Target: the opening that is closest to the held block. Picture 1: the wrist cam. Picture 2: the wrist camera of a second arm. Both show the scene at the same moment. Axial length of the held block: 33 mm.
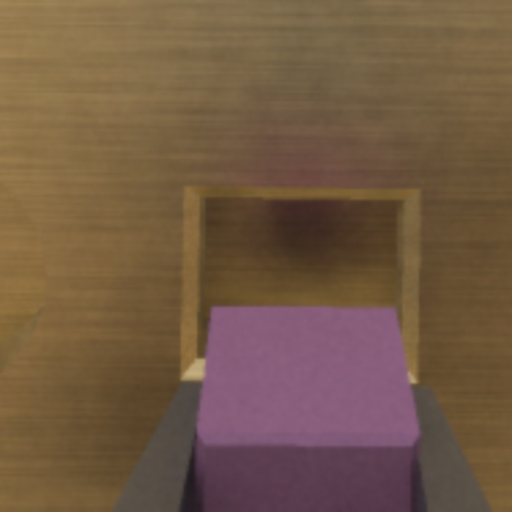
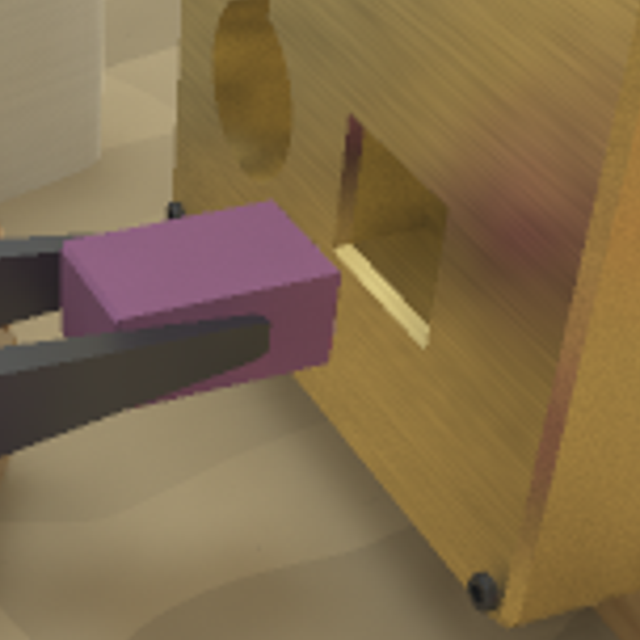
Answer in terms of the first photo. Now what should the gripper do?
Shift the held block 5.3 mm closer to the camera. Then push it straight in.
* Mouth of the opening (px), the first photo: [300, 284]
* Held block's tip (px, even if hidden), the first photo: [302, 372]
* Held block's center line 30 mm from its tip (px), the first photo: [306, 502]
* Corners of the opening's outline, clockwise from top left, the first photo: [199, 201], [405, 204], [402, 367], [195, 364]
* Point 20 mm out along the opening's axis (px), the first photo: [300, 350]
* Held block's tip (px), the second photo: [304, 280]
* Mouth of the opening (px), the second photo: [386, 230]
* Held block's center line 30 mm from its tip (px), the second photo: [108, 322]
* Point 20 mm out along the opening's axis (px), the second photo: [259, 256]
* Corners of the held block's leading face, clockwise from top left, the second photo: [279, 207], [341, 273], [330, 354], [271, 286]
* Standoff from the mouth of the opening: 12.6 mm
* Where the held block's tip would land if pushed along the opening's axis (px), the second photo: [383, 263]
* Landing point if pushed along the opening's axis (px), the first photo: [302, 329]
